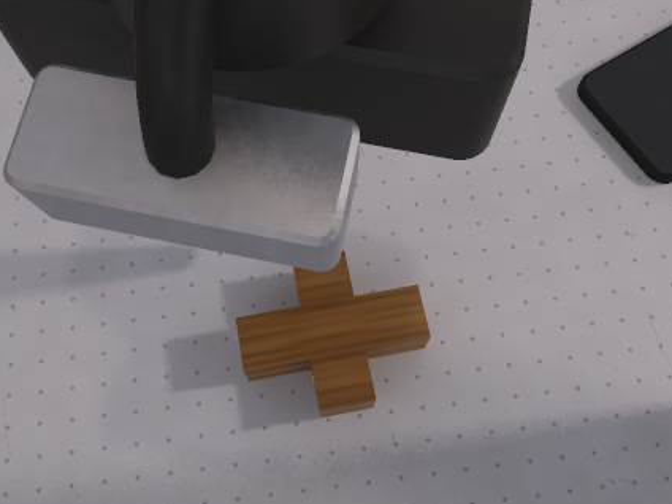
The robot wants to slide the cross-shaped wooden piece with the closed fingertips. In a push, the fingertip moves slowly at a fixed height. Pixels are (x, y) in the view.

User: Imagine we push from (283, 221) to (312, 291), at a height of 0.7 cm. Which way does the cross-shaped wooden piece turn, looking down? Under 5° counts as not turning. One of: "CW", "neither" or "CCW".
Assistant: neither

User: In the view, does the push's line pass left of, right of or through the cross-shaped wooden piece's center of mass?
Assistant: Through it

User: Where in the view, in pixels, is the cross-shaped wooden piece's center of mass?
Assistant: (332, 333)

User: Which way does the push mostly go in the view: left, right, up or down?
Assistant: down
